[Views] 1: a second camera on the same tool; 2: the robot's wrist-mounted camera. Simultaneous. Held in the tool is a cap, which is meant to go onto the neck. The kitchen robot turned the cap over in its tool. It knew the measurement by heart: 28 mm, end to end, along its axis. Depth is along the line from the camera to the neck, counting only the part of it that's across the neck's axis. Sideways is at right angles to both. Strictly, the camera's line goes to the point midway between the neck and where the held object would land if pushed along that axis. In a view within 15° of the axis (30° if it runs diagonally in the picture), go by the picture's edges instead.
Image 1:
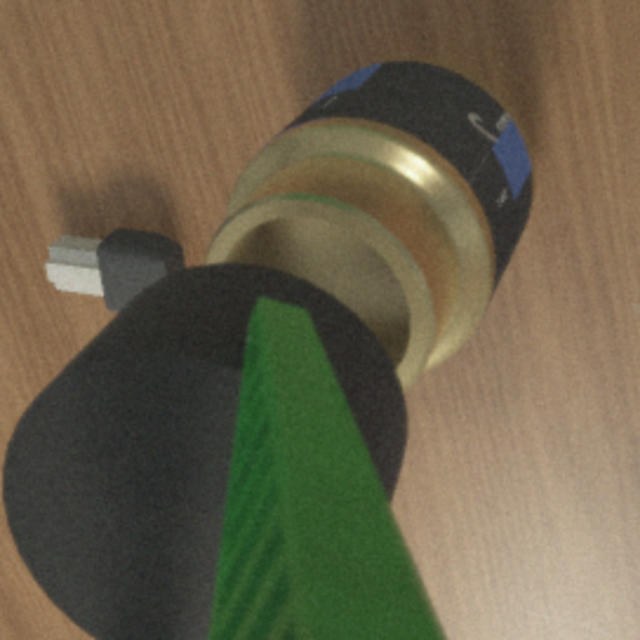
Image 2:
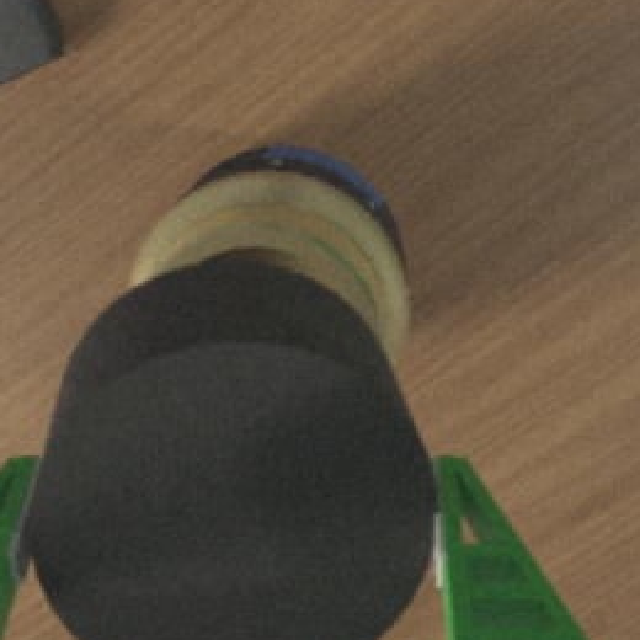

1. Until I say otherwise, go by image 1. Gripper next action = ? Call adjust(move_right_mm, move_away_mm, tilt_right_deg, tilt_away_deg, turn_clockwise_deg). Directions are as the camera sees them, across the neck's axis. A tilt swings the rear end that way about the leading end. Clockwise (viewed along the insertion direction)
adjust(-1.5, -0.6, -4, 9, 0)

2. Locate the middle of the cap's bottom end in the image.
(248, 413)

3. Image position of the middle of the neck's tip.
(312, 311)

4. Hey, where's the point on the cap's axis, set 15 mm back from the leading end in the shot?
(216, 468)

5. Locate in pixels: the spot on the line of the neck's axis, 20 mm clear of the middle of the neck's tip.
(263, 375)

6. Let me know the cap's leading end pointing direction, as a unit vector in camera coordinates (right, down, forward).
[0.21, -0.40, 0.89]

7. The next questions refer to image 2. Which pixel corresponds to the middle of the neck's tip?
(257, 348)

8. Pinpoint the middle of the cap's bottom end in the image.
(230, 419)

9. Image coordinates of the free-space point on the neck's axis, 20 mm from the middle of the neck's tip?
(243, 390)

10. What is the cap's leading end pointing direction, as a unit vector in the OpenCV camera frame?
[-0.14, -0.36, 0.92]

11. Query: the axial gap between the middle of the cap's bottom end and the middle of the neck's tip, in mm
27.9

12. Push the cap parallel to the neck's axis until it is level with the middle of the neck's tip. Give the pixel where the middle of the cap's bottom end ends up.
(251, 356)

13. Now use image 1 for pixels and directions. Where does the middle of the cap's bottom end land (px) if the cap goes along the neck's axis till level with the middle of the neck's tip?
(317, 319)
